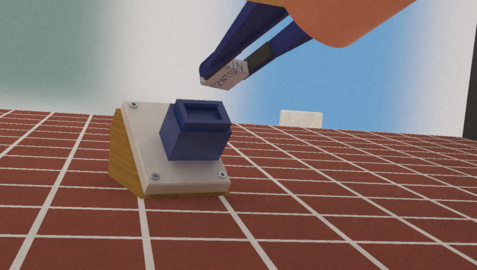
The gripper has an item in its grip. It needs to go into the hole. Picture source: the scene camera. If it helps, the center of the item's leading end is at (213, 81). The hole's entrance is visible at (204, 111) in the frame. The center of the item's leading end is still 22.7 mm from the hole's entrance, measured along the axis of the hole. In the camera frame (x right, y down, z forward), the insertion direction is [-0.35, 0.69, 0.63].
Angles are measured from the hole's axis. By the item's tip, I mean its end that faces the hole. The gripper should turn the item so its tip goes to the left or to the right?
So the tip goes to the right.

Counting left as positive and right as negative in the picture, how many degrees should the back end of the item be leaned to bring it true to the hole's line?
19°

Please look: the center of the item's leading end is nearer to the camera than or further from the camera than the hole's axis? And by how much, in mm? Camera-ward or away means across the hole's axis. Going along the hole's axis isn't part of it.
1 mm further

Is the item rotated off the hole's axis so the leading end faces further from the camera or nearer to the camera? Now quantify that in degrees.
13° further

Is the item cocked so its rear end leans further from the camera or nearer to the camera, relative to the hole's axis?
nearer

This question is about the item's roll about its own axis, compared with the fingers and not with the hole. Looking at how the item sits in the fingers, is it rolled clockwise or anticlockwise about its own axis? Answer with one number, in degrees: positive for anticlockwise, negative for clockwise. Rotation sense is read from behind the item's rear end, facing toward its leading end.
-9

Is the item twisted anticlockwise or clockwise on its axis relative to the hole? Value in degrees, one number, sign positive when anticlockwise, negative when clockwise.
-1

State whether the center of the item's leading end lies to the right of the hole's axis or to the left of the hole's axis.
left
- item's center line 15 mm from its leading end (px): (227, 70)
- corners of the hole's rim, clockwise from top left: (185, 104), (217, 105), (223, 118), (190, 117)
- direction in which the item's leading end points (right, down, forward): [-0.59, 0.37, 0.72]
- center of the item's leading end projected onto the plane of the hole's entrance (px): (201, 108)
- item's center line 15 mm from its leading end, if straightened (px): (221, 62)
